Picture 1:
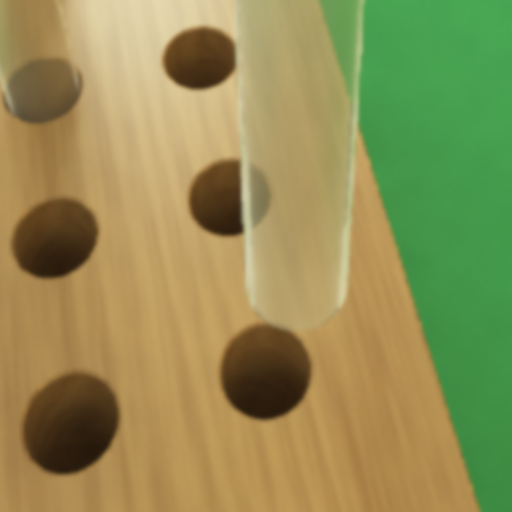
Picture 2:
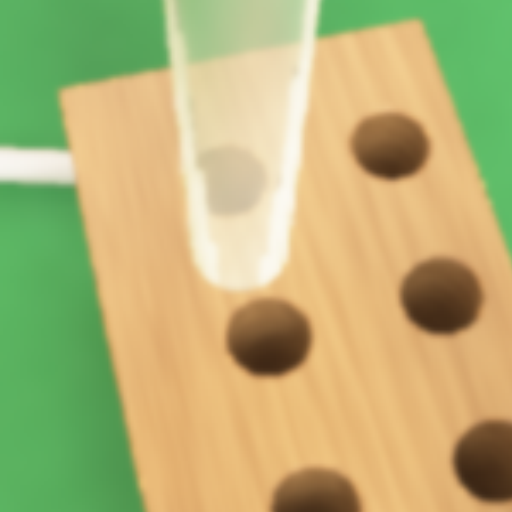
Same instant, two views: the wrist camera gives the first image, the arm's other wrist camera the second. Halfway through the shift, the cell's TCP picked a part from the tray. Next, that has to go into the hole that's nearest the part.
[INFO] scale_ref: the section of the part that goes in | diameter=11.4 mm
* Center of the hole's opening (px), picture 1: (266, 370)
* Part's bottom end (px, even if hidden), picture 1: (296, 287)
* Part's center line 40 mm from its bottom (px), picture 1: (298, 46)
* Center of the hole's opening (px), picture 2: (268, 336)
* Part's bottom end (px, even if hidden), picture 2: (240, 246)
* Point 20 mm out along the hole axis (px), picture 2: (272, 279)
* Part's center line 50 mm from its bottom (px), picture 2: (240, 60)
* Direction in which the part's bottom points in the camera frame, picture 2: [-0.03, 0.44, 0.90]
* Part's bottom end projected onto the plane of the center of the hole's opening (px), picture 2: (239, 328)
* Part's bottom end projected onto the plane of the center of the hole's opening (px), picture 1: (296, 378)
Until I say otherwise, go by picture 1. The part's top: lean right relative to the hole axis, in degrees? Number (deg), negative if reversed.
0
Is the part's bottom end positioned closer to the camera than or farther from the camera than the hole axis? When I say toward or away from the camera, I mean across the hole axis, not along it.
Closer
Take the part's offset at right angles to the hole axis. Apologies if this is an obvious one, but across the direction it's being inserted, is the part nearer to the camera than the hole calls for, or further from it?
nearer
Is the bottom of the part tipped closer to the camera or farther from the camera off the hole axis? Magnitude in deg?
Closer, 7°
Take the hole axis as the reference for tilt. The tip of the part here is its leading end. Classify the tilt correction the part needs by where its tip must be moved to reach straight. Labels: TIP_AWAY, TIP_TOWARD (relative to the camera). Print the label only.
TIP_AWAY
